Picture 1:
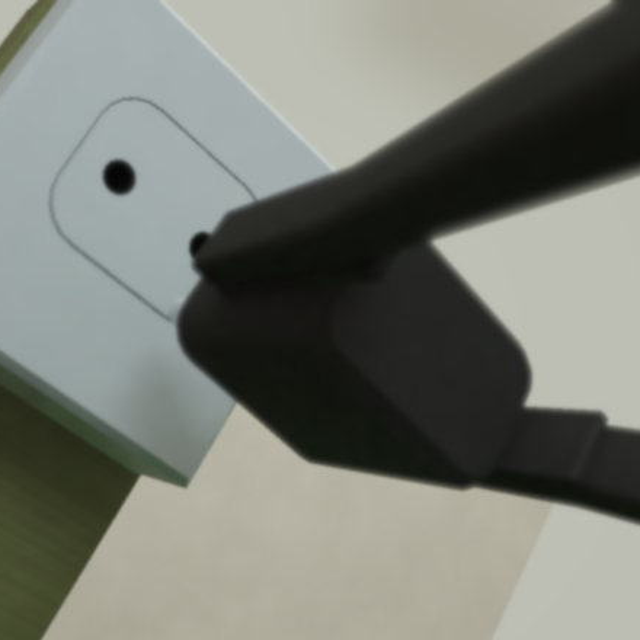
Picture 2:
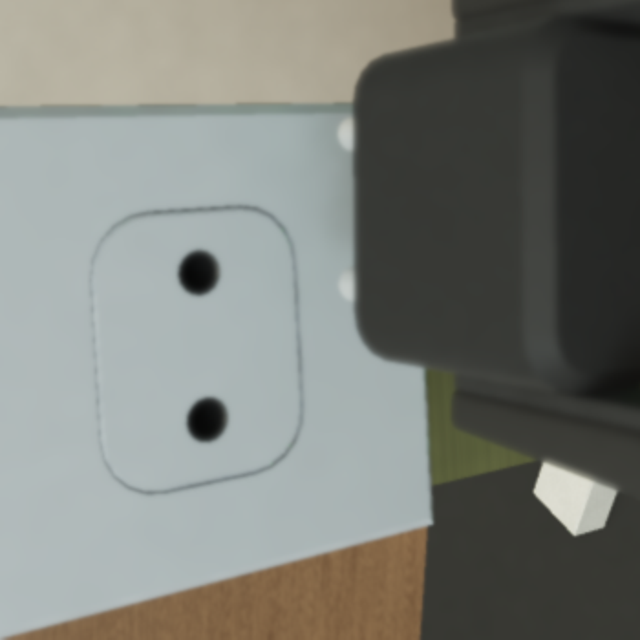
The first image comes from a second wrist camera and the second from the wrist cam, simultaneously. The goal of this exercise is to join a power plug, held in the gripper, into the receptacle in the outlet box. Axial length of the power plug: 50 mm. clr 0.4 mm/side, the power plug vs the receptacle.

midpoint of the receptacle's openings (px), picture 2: (203, 346)
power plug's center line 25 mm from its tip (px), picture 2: (467, 206)
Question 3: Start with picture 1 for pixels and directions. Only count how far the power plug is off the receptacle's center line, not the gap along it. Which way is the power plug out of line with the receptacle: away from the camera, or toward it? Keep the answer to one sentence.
It is out of line away from the camera.
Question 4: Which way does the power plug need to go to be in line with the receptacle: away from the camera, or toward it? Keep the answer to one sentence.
It needs to go toward the camera.
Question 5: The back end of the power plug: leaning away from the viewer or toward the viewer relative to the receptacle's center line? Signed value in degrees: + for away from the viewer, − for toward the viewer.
1
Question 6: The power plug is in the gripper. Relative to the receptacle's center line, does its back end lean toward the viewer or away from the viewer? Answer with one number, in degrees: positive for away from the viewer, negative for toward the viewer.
1
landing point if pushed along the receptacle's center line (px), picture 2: (305, 209)
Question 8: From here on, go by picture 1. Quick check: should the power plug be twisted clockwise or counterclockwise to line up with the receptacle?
counterclockwise
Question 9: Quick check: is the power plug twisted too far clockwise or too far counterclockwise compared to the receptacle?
clockwise
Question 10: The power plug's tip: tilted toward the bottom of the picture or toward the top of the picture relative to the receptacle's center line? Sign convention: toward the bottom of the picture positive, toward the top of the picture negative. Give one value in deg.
1
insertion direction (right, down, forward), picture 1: [-0.54, -0.02, 0.84]
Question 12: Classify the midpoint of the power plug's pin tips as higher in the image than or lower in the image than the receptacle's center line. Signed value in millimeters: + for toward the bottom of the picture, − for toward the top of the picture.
23.1
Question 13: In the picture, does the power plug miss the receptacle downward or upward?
It misses downward in the picture.
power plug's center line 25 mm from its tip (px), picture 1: (312, 351)
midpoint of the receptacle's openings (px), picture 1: (162, 214)
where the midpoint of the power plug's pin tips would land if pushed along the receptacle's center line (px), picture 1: (187, 349)
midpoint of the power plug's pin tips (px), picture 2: (351, 209)
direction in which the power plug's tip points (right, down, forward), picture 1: [-0.56, -0.01, 0.83]
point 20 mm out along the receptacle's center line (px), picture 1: (221, 200)
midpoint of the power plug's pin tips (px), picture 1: (221, 350)
